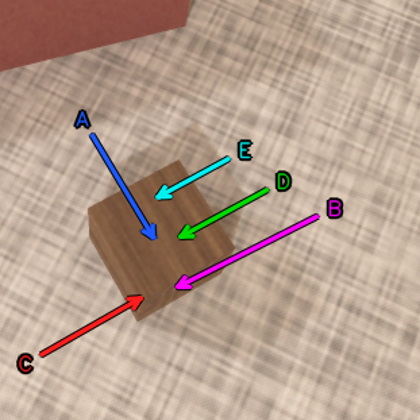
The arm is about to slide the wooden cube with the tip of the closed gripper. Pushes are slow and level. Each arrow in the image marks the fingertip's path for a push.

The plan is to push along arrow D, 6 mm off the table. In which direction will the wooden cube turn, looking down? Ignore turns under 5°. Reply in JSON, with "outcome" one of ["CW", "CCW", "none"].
{"outcome": "none"}
